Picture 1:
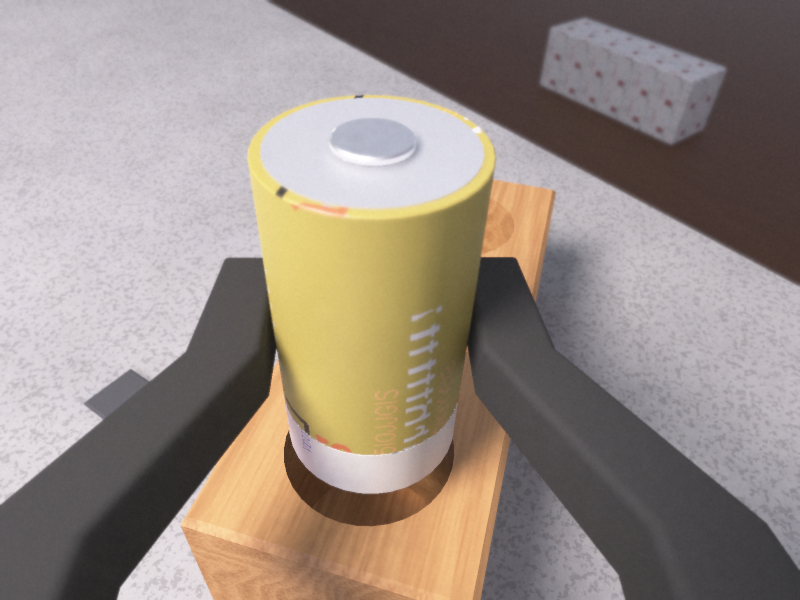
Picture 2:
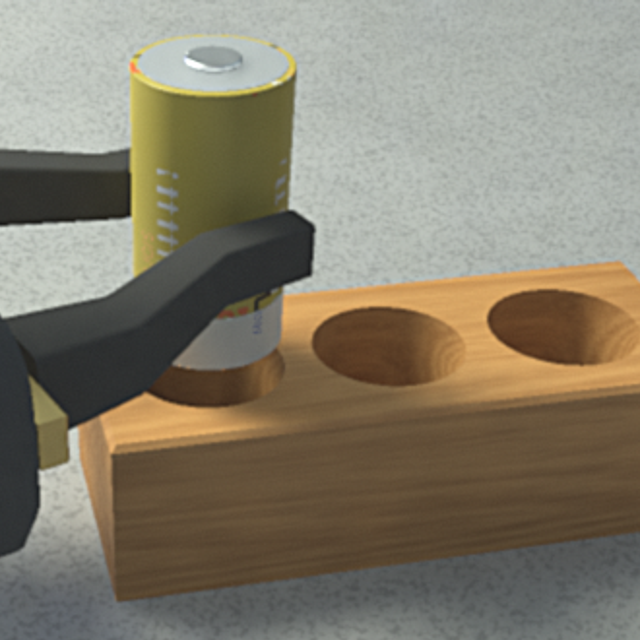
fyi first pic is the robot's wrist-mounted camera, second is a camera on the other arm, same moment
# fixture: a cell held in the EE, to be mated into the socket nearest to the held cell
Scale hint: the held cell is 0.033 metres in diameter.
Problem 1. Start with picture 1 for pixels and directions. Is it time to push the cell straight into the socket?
Yes. It's lined up and straight, so slide it straight in.
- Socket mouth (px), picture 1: (369, 445)
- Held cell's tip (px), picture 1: (372, 420)
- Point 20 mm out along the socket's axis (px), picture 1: (369, 385)
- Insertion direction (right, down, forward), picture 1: [-0.03, 0.74, 0.68]
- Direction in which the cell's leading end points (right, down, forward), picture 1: [-0.03, 0.74, 0.68]
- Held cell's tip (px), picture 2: (208, 331)
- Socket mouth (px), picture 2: (206, 364)
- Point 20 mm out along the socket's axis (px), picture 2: (207, 286)
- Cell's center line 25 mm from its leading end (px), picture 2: (209, 229)
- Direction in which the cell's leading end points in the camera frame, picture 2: [0.00, 0.78, 0.63]
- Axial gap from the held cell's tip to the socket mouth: 9.0 mm
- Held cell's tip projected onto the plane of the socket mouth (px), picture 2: (207, 365)
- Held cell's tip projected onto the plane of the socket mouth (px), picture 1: (372, 445)

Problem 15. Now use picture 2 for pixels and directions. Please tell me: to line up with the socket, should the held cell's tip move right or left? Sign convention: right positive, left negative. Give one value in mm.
-0.2
